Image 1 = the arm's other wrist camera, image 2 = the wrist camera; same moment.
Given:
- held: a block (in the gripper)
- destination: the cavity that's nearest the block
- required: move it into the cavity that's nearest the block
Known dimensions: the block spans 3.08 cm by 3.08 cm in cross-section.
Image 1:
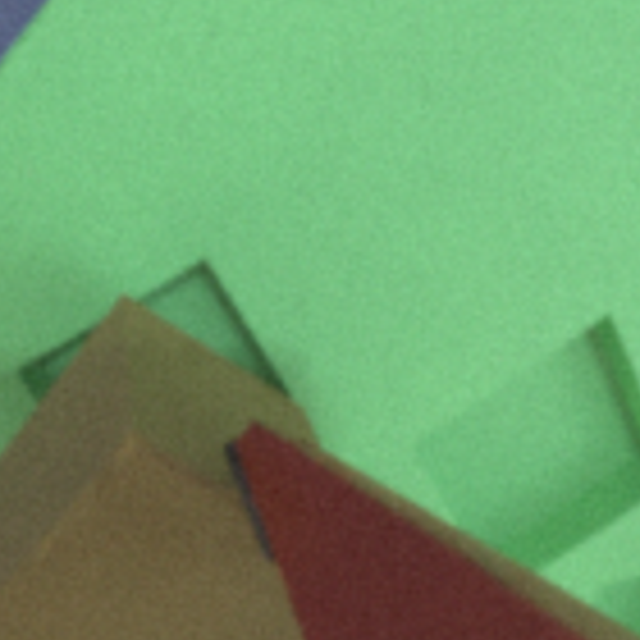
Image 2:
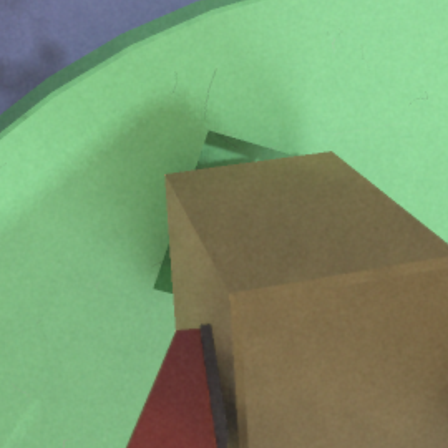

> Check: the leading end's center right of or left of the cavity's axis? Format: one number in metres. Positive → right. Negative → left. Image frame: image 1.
-0.0030
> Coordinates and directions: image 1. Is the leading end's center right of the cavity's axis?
No
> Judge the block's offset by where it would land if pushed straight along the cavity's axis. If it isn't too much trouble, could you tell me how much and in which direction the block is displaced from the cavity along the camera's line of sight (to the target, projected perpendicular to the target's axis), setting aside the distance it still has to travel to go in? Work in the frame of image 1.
1.4 mm away from the camera
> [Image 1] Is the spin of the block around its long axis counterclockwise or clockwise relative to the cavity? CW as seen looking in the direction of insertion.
Counterclockwise
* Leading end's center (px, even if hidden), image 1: (148, 434)
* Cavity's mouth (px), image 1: (166, 401)
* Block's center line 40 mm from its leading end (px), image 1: (163, 602)
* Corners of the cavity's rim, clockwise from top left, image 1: (14, 370), (205, 257), (311, 428), (127, 529)
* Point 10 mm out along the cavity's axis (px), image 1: (170, 432)
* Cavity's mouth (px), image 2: (257, 230)
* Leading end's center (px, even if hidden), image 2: (252, 242)
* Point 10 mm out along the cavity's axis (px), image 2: (274, 254)
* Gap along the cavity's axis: 0.0071 m
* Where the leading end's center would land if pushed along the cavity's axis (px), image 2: (241, 226)
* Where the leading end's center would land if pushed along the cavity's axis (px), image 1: (146, 412)
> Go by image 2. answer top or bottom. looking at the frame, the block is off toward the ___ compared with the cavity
top
